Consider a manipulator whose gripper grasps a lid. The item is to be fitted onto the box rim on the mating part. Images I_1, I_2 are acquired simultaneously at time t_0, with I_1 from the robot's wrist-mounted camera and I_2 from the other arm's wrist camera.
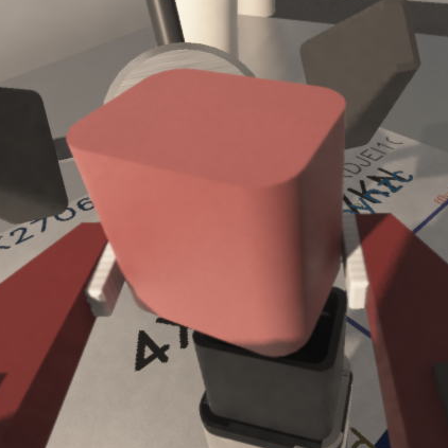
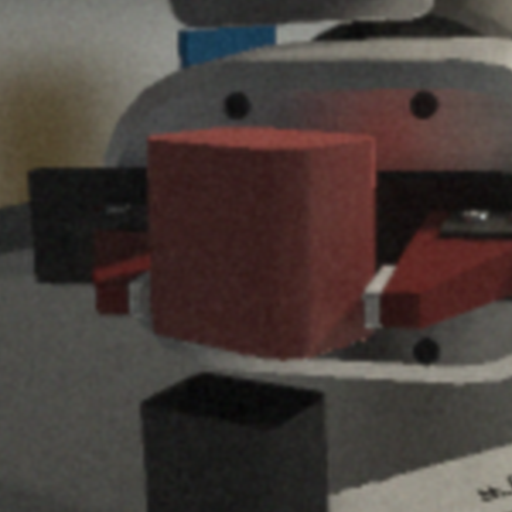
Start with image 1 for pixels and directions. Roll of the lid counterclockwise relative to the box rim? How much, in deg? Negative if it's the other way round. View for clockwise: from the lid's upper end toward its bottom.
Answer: -8.7
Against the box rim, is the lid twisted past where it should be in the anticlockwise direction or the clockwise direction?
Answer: clockwise
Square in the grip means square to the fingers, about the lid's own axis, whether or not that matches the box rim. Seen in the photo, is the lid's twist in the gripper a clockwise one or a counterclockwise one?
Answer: It's a clockwise twist.
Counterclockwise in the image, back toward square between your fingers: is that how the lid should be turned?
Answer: Yes
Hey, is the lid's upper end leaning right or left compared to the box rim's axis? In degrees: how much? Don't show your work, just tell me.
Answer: 1.4° left
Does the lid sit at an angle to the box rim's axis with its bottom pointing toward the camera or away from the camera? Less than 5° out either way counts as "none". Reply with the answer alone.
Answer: none
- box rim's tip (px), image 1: [272, 314]
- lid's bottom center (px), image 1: [239, 275]
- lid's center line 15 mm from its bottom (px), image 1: [226, 202]
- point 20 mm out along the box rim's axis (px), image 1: [265, 226]
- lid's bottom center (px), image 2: [261, 331]
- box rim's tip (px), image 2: [232, 399]
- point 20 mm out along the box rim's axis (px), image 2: [226, 269]
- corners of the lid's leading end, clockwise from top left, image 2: [136, 331], [238, 303], [387, 332], [289, 366]
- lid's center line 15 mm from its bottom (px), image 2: [260, 231]
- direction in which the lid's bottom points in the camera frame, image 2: [0.01, 0.98, 0.18]
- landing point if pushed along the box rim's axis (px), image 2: [264, 399]
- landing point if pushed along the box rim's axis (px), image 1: [245, 318]
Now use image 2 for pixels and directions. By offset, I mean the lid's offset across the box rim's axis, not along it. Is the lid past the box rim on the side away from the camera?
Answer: No
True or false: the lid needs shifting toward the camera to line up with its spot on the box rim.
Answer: False
